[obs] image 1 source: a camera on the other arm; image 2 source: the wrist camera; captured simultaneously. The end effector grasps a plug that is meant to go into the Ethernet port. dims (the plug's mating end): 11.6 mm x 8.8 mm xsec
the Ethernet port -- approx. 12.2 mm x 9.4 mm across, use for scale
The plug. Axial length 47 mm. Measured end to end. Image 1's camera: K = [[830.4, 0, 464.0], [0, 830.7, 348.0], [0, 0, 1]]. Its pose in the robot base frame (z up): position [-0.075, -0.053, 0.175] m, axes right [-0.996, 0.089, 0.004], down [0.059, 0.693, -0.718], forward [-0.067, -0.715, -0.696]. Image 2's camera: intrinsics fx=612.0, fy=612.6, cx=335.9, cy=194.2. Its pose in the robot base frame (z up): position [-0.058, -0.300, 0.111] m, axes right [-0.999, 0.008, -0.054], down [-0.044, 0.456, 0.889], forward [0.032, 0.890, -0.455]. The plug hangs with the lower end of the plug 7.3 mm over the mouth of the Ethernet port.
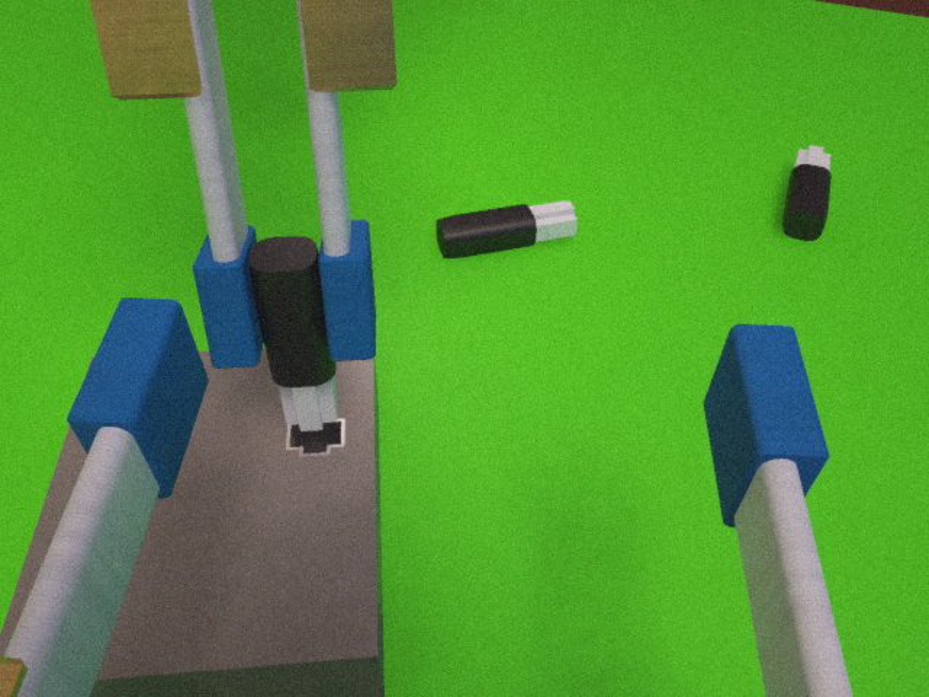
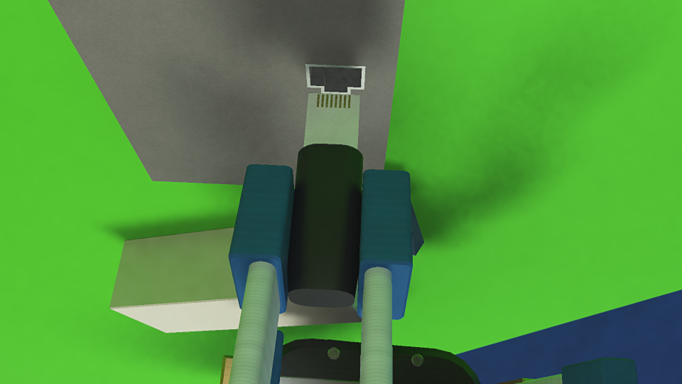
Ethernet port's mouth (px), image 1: [315, 434]
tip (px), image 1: [312, 413]
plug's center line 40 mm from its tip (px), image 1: [288, 280]
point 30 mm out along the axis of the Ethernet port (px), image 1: [299, 344]
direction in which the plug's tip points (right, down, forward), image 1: [0.00, 0.72, 0.69]
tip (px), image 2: [334, 101]
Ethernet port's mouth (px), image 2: [335, 77]
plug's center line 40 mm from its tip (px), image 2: [323, 265]
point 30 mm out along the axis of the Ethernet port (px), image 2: [327, 189]
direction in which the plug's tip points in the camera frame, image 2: [0.05, -0.89, 0.46]
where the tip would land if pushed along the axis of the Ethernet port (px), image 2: [336, 76]
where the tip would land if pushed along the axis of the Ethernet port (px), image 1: [316, 433]
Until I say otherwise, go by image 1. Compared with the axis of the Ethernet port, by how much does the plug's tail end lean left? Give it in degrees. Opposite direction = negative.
0
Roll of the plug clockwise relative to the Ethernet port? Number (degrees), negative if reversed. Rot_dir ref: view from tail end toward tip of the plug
0
